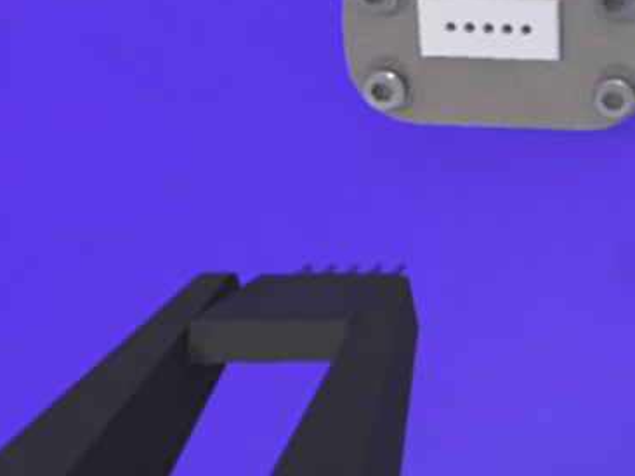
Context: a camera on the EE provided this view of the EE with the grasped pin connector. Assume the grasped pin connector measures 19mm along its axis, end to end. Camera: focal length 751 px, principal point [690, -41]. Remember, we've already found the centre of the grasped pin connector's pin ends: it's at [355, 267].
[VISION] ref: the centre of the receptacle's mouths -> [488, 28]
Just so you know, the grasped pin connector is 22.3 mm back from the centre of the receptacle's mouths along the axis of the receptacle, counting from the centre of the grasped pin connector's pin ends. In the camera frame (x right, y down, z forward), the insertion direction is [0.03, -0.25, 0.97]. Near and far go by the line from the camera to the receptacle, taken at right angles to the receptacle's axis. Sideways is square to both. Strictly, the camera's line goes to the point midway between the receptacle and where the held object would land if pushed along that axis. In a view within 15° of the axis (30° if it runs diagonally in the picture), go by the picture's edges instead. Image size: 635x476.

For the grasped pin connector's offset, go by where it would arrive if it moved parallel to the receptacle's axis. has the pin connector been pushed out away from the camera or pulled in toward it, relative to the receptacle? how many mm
pushed out away from the camera, 22.0 mm

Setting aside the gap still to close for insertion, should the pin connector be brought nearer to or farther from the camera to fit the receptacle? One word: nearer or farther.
nearer

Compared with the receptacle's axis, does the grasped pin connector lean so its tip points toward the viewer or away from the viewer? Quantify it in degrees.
17 deg away

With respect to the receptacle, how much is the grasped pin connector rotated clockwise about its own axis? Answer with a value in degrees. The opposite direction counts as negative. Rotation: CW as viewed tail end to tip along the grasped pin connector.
-1
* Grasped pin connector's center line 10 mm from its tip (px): [315, 302]
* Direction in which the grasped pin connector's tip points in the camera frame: [-0.05, 0.07, 1.00]
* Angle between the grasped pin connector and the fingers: 31 deg
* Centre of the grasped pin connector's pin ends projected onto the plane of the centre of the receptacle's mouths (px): [427, 164]
